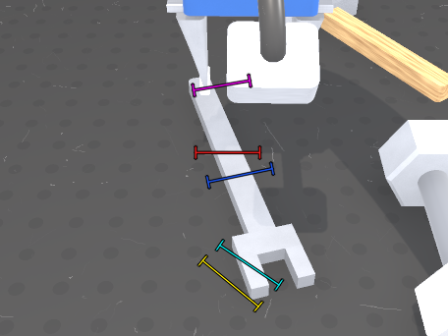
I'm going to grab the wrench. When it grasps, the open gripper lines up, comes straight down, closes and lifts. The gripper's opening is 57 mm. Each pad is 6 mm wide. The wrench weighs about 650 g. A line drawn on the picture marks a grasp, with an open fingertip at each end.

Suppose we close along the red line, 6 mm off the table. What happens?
It swings in the fingers, since they grip too far from its center of mass.
